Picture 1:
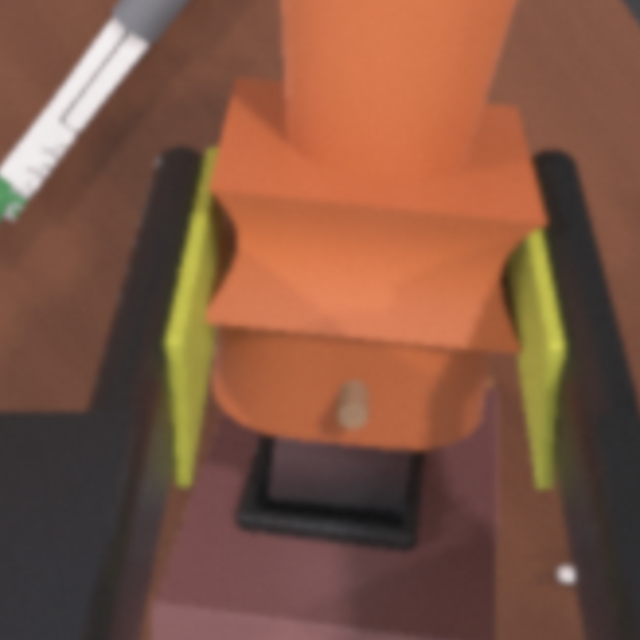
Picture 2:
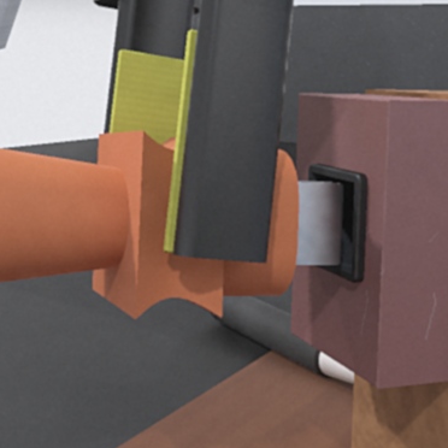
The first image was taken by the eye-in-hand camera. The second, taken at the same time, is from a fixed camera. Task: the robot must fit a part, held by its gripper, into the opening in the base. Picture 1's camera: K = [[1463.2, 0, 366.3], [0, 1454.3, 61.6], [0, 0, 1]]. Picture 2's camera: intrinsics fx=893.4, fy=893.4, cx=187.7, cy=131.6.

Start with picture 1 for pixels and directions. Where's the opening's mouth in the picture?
(335, 475)
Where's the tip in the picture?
(336, 466)
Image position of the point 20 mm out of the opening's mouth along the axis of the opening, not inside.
(347, 343)
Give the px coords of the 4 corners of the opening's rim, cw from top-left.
(274, 428), (413, 445), (403, 529), (251, 509)
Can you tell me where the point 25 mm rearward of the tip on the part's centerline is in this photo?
(357, 303)
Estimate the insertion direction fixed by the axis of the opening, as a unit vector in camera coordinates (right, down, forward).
[-0.08, 0.95, 0.30]
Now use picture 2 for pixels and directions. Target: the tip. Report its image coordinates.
(324, 221)
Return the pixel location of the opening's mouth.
(330, 220)
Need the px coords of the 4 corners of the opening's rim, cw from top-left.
(311, 171), (354, 182), (351, 274), (308, 255)
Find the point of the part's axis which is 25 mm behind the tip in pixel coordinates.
(218, 219)
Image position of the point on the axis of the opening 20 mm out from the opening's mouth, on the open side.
(247, 223)
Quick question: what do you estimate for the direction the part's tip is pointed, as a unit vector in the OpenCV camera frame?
[0.95, 0.05, 0.31]
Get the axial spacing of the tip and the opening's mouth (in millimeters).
1 mm
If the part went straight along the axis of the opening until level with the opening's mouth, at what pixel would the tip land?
(330, 220)
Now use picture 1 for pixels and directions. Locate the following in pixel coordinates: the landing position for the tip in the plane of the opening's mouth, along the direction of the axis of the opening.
(336, 475)
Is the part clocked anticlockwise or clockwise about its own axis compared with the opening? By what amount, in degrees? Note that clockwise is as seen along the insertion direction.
anticlockwise, 5°
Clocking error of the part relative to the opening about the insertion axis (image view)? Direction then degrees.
CCW 5 deg
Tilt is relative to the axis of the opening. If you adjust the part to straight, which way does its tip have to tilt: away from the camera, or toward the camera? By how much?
Toward the camera, 3 degrees
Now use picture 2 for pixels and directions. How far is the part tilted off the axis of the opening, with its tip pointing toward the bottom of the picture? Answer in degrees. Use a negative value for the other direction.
3
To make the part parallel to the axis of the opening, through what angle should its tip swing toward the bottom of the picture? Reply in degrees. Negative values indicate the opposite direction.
-3
